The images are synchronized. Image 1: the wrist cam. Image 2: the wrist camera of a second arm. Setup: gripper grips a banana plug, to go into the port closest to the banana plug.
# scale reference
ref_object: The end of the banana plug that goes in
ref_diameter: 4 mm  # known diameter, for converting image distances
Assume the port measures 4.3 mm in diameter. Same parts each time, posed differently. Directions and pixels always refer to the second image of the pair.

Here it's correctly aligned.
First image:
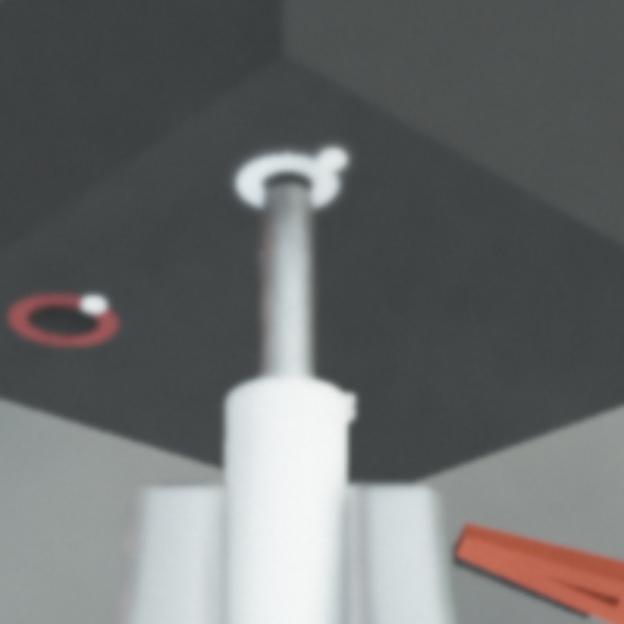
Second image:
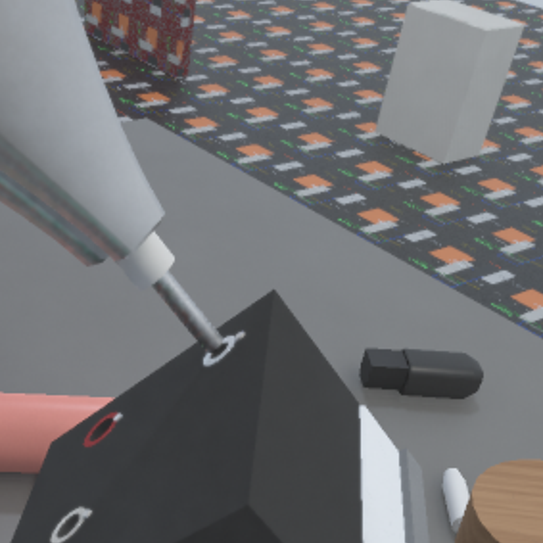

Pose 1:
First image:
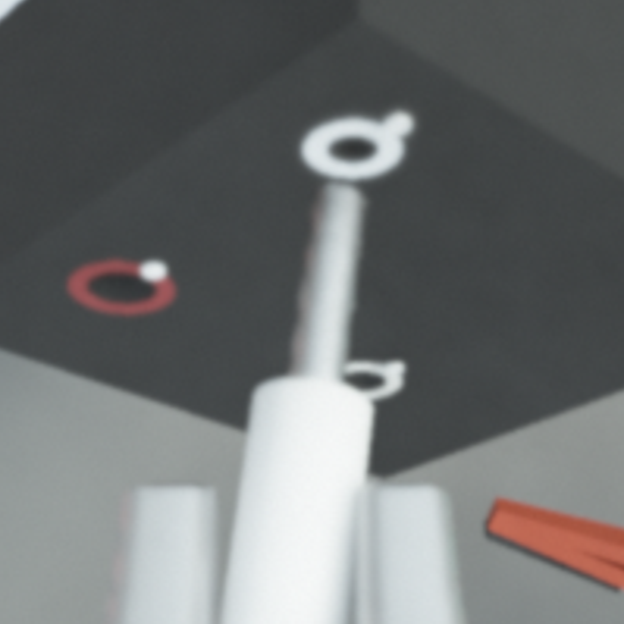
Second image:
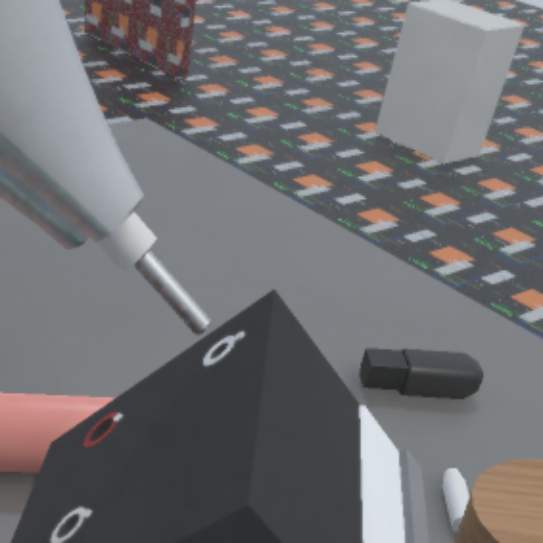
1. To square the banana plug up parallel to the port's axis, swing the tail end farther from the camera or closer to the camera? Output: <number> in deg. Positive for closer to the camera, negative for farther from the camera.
6

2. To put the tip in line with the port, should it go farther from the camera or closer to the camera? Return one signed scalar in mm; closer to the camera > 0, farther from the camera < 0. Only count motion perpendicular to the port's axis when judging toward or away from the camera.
1

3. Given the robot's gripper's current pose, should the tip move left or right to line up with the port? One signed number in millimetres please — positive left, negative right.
0

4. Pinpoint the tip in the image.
[204, 329]

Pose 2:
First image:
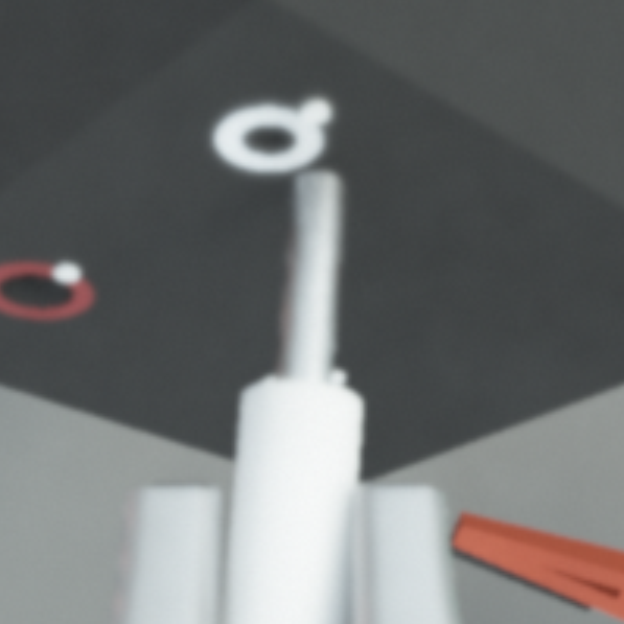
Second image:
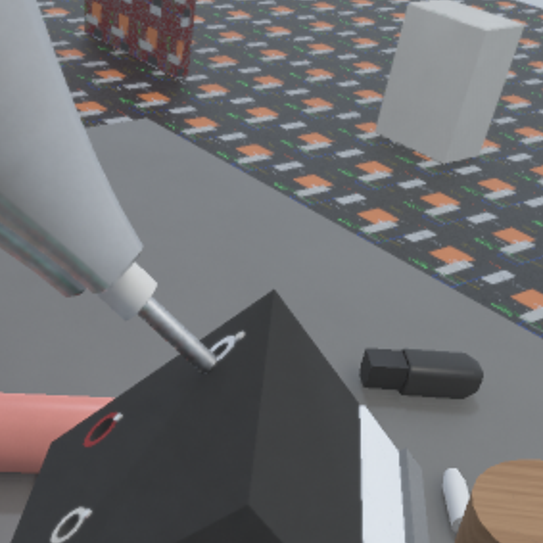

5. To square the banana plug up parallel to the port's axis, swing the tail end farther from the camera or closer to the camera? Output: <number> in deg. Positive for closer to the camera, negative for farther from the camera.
2

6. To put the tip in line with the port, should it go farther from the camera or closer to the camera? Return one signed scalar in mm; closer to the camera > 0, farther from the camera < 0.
-5

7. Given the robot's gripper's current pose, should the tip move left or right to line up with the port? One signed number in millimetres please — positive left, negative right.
-3

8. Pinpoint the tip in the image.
[211, 367]

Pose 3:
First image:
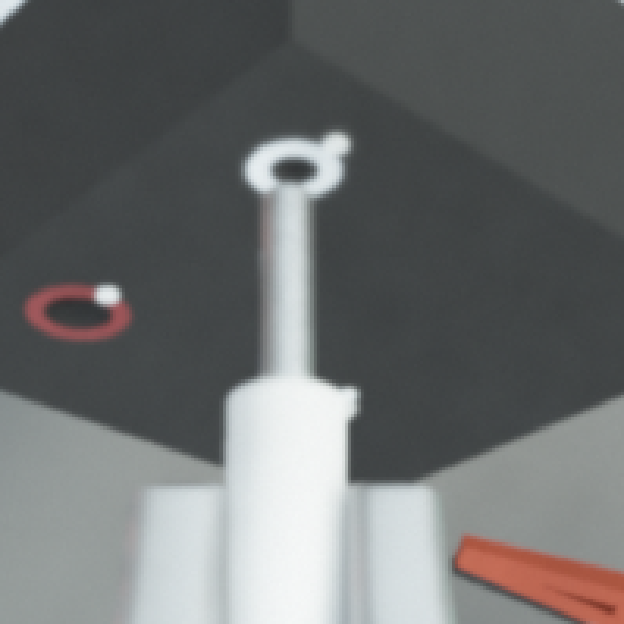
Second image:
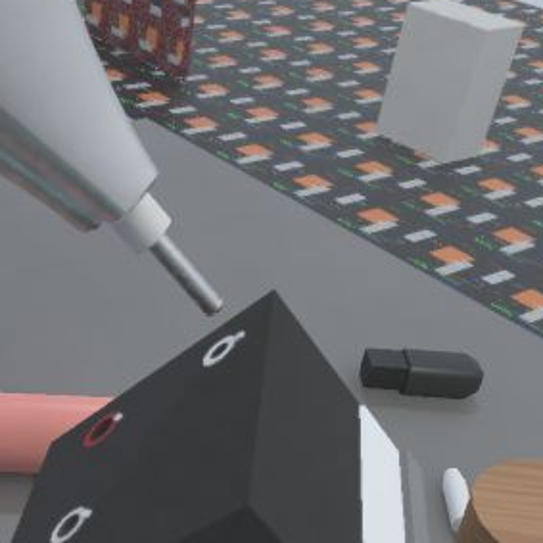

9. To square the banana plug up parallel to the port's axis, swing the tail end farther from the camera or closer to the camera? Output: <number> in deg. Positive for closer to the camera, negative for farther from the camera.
0

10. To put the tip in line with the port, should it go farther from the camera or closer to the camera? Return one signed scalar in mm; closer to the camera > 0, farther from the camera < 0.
2

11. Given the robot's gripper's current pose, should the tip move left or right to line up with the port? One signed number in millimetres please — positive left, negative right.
4

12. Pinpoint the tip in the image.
[216, 310]

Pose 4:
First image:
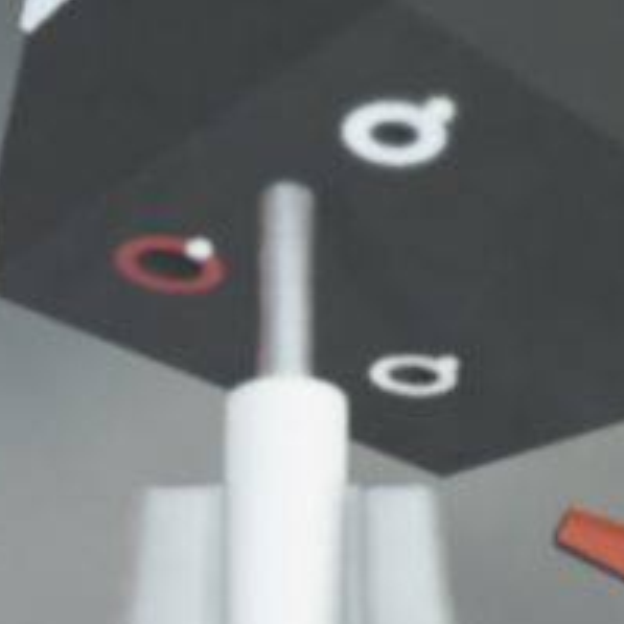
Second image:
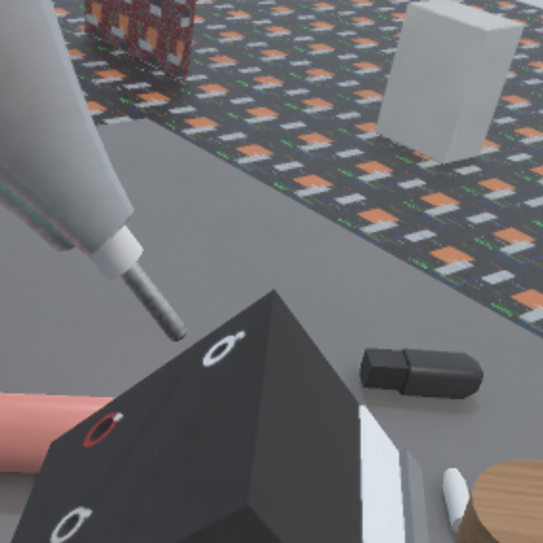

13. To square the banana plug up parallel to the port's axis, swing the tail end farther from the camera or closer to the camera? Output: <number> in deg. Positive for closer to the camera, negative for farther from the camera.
-5

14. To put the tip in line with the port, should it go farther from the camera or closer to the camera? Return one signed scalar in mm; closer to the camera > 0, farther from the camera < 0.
7

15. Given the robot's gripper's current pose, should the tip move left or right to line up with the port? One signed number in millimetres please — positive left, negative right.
-4

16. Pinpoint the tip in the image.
[180, 336]

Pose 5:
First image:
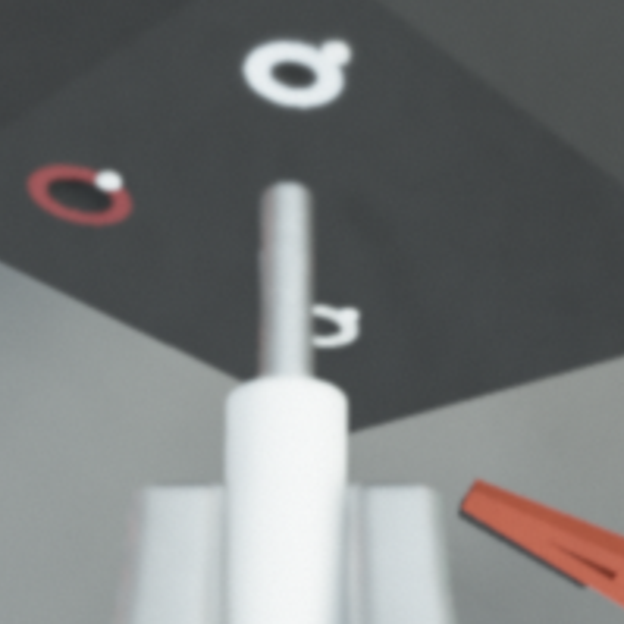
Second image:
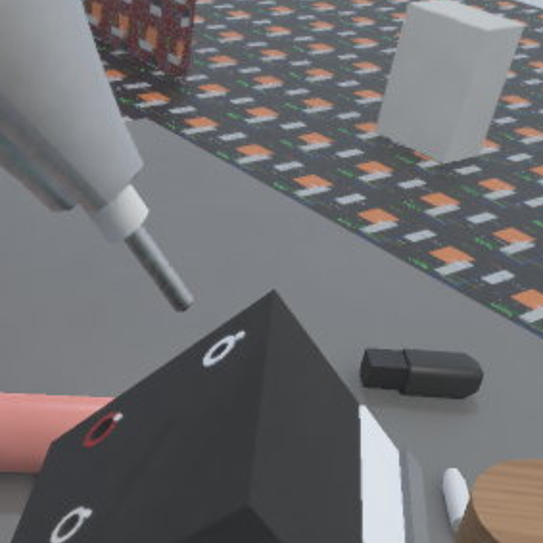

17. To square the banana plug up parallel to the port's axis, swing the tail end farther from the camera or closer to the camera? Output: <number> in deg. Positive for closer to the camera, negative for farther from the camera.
-8

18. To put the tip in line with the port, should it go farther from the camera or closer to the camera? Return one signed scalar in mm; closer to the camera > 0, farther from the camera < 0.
-1

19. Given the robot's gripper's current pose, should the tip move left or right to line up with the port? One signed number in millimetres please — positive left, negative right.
0

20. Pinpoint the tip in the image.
[185, 306]
